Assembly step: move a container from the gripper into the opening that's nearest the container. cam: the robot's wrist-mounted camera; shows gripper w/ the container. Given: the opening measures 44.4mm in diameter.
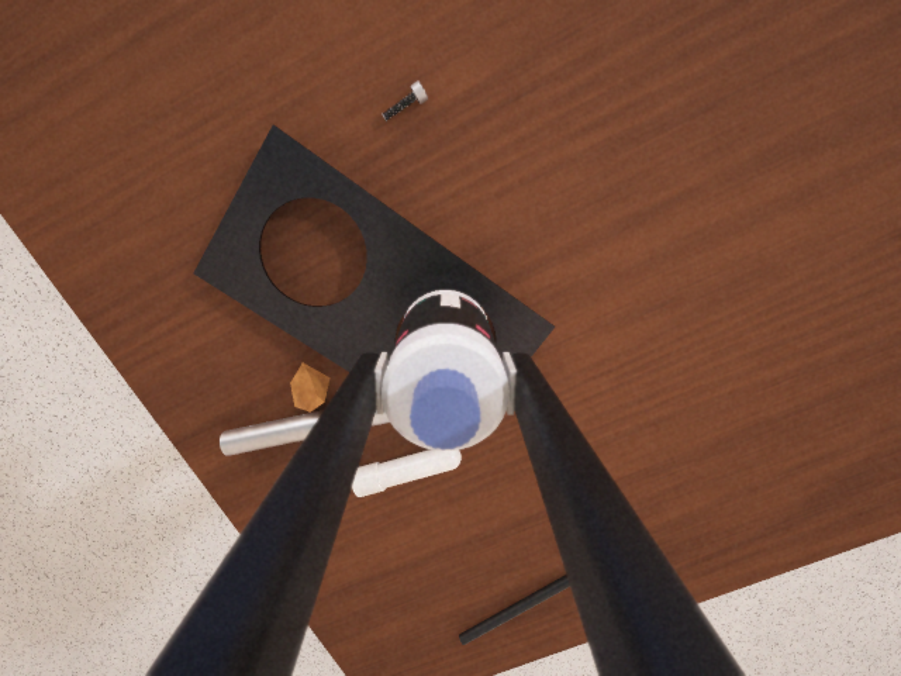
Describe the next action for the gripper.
Move the container 0.0070 m away from the camera. Then slide it straight in.
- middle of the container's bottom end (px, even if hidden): (445, 331)
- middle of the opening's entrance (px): (445, 343)
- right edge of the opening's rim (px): (496, 343)
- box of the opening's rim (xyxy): [395, 293, 496, 390]
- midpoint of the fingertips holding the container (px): (445, 372)
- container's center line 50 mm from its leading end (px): (445, 379)
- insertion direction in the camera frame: [0.00, -0.29, 0.96]
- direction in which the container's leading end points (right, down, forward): [0.00, -0.31, 0.95]
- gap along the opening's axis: 0.0064 m
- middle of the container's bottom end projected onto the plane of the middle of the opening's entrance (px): (445, 327)
